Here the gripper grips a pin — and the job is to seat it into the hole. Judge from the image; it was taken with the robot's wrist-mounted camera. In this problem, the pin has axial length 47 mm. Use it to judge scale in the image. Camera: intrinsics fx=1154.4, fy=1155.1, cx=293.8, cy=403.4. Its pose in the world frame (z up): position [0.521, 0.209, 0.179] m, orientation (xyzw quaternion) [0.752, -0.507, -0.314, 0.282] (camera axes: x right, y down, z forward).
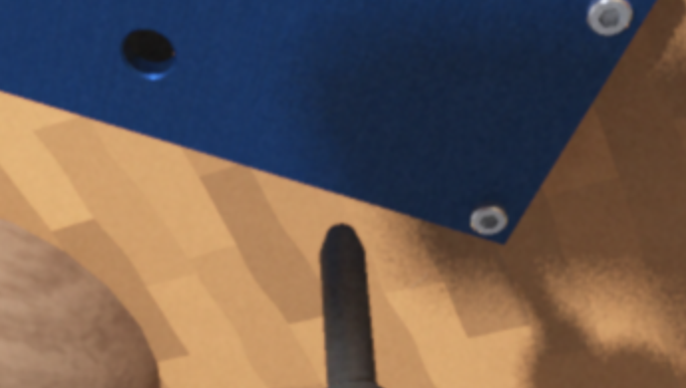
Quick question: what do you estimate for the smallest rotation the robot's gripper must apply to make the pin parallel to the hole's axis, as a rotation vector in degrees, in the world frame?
[-8, 1, 0]
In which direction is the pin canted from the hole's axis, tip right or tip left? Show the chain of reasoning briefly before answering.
Tip at (340, 233)
20 mm back along its center line: (348, 343)
If it were straight, that would be at (329, 337)
The difference has a component of 20.6 px right
At about 7.6 px/mm, that's 20.6 / 7.6 = 2.7 mm
Its rear end leans asin(2.7 / 20) = 8° that way, so its tip points left
=> left
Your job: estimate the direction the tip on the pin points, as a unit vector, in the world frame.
[0.01, 0.23, -0.97]
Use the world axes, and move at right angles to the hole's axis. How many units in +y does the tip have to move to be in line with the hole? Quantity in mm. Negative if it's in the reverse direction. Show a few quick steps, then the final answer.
Move right ≈ -33.4 mm, along [0.09, -0.99, -0.09]
Move away from the camera ≈ 2.0 mm, along [-1.00, -0.09, -0.01]
y: -33.4 × -0.99 + 2.0 × -0.09 = 32.9 mm
=> 32.9
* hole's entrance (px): (148, 54)
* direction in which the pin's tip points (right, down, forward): [-0.03, -0.80, 0.60]
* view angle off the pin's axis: 45°
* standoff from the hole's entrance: 33.4 mm
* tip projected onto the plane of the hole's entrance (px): (356, 92)
